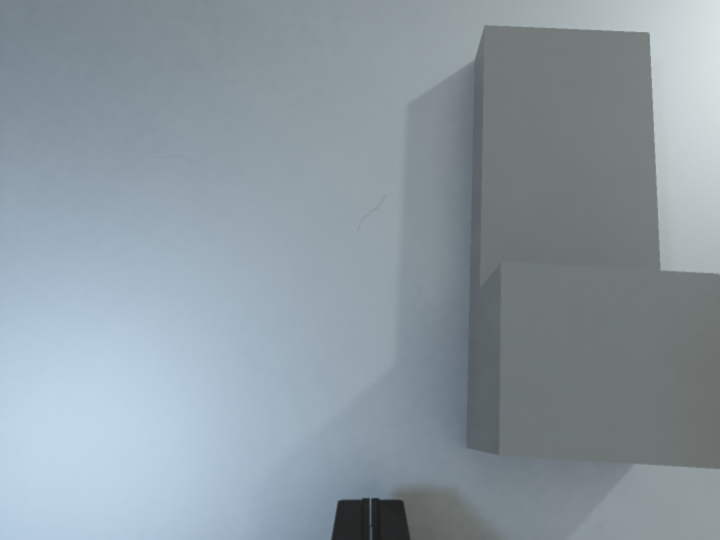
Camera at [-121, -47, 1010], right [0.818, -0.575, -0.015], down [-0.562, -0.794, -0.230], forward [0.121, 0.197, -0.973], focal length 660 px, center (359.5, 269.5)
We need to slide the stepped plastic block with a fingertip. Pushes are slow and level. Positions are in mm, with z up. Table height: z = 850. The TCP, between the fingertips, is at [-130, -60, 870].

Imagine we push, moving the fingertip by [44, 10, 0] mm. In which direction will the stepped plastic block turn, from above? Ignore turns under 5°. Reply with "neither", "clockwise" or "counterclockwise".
counterclockwise
